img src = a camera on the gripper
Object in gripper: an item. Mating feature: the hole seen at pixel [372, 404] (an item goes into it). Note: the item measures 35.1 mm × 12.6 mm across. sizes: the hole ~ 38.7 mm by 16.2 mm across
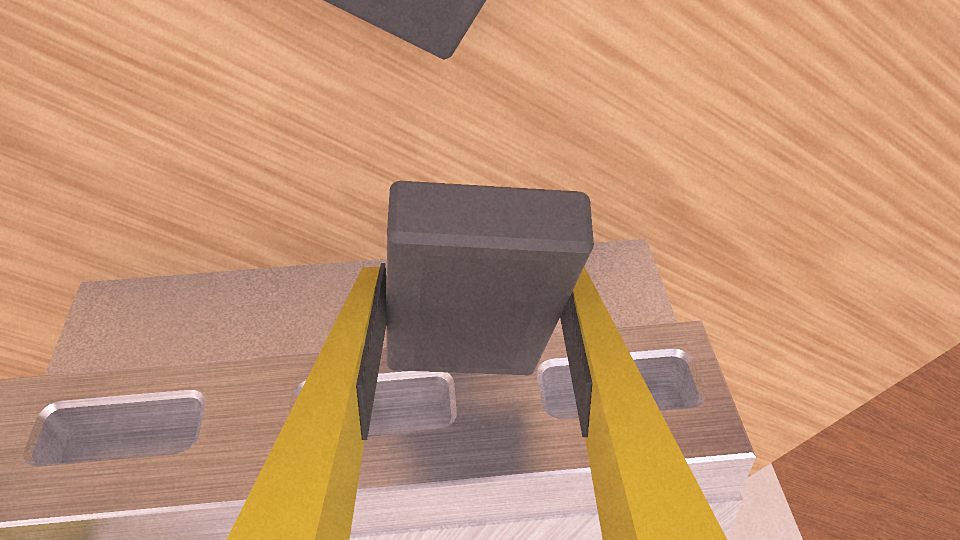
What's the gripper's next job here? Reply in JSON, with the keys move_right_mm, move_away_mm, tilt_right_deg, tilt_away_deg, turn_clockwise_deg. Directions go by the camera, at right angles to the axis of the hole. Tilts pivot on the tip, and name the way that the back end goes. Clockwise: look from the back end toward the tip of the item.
{"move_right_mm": -23.0, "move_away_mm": -0.6, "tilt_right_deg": -4, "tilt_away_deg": 18, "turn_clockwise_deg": -4}

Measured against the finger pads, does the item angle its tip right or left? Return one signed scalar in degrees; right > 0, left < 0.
-6

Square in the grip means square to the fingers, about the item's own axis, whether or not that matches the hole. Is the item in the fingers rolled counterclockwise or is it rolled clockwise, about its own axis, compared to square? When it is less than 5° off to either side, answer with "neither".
neither
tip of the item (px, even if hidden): x=461, y=350
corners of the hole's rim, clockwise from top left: x=297, y=384, x=447, y=372, x=452, y=424, x=292, y=438
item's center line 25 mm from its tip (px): x=471, y=305
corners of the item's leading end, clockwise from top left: x=394, y=328, x=526, y=334, x=528, y=371, x=392, y=366
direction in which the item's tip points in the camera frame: [-0.11, 0.47, 0.87]
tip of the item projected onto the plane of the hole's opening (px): x=463, y=389
